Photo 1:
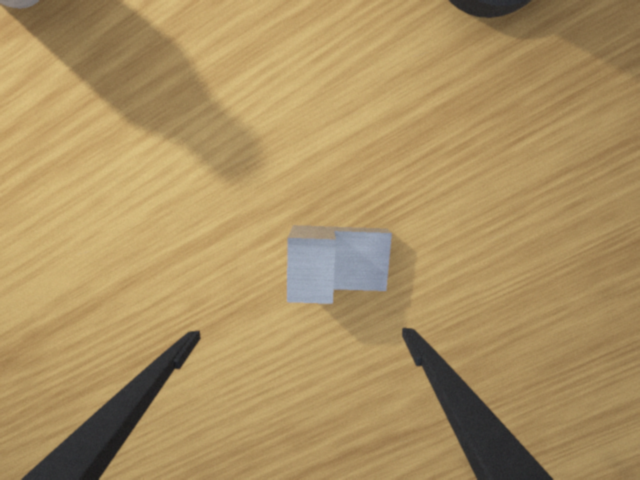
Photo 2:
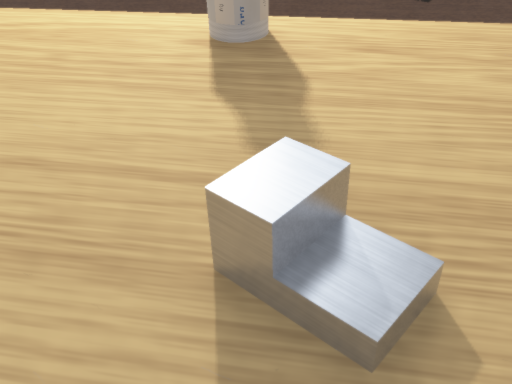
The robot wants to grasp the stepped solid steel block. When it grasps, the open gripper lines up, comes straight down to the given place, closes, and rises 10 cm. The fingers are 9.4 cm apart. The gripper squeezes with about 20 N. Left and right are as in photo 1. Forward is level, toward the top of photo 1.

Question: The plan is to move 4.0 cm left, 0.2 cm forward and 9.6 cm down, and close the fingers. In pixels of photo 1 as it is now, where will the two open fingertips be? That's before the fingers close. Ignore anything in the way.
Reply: (195, 264) and (317, 262)

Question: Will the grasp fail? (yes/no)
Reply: yes

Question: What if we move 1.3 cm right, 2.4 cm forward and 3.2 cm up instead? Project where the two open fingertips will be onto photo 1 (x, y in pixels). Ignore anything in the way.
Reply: (197, 324) and (468, 320)

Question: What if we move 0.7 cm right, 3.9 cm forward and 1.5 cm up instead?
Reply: (194, 265) and (436, 262)

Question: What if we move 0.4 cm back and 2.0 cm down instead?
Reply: (215, 319) and (391, 317)

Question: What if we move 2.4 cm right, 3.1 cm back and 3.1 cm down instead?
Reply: (266, 352) and (425, 350)
